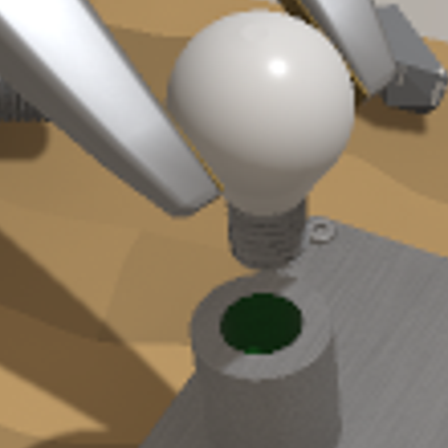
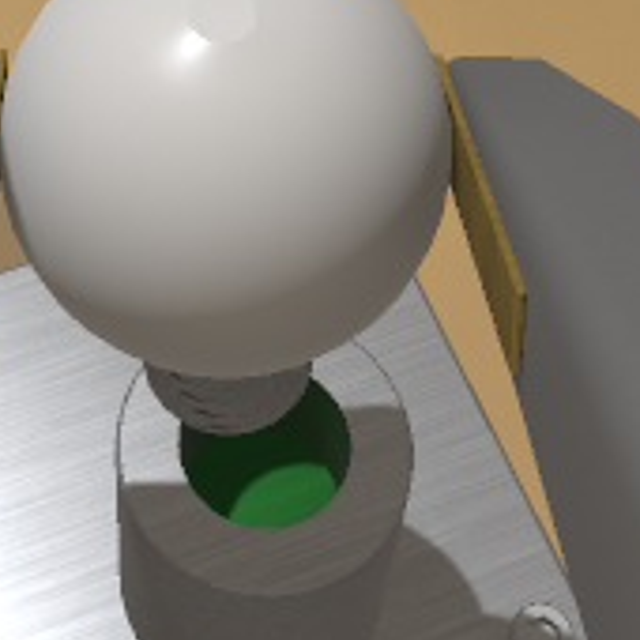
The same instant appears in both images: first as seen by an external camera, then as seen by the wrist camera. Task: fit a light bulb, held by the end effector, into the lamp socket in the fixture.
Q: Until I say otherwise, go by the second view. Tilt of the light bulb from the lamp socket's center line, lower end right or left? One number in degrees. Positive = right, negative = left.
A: 2
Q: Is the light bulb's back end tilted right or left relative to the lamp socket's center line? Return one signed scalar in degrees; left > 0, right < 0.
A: 2
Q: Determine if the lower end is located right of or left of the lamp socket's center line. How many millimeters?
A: left, 3.6 mm
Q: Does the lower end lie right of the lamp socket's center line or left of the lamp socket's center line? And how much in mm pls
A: left, 3.6 mm
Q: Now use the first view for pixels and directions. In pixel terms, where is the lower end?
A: (269, 246)
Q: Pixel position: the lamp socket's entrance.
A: (261, 323)
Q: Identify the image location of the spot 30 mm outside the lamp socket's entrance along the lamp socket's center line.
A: (248, 203)
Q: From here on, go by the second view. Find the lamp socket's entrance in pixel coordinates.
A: (264, 443)
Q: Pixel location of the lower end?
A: (227, 355)
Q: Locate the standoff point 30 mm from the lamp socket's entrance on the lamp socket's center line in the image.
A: (280, 274)
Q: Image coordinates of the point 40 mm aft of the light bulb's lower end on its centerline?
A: (223, 76)
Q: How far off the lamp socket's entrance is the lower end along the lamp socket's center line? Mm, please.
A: 16.9 mm
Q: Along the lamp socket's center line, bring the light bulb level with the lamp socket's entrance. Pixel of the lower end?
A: (222, 444)
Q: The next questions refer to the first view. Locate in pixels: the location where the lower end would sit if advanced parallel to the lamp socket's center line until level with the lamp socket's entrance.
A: (276, 312)
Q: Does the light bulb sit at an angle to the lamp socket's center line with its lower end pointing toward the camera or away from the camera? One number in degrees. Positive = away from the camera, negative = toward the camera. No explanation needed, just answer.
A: -1
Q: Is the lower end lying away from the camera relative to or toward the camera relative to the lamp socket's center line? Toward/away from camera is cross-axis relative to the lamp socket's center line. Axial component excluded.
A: away
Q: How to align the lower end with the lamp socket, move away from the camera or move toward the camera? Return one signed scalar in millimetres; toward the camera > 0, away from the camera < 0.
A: 2.2
